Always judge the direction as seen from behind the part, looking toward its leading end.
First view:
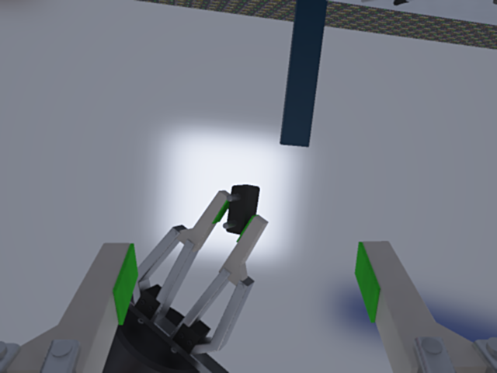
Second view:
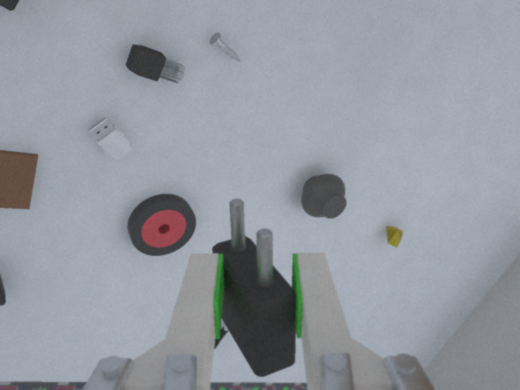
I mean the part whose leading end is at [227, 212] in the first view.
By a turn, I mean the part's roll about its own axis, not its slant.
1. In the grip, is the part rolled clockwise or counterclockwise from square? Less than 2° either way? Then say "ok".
Clockwise
